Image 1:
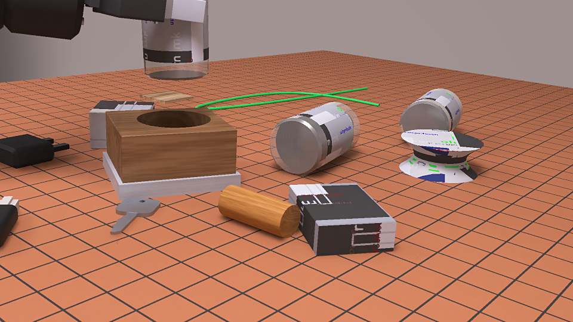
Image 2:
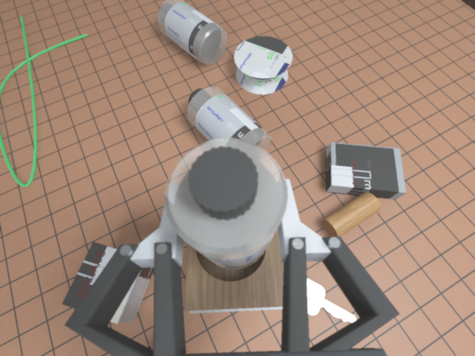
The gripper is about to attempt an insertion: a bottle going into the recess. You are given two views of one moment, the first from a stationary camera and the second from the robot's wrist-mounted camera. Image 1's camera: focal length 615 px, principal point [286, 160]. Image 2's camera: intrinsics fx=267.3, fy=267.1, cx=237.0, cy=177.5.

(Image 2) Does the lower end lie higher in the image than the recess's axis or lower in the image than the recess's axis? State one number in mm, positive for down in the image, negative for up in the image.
-1

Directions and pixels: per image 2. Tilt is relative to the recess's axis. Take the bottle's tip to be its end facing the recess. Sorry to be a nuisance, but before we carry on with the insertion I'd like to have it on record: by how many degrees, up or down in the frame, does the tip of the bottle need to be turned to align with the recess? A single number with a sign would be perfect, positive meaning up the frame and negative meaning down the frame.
-2.0°

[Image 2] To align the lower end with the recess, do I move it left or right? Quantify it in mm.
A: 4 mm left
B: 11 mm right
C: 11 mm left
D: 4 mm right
A

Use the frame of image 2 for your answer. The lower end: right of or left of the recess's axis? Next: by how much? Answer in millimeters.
right, 4 mm
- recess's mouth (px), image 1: [174, 118]
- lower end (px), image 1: [177, 75]
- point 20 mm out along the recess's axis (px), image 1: [174, 92]
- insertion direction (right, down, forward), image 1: [-0.05, 0.95, 0.30]
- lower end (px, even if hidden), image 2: [234, 231]
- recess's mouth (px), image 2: [230, 243]
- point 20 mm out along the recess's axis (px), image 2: [229, 238]
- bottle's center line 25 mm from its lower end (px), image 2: [232, 223]
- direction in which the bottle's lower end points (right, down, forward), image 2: [0.03, 0.38, 0.93]
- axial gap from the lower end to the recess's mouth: 33 mm
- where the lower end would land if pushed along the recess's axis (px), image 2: [235, 241]
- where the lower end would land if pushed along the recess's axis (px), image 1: [177, 119]
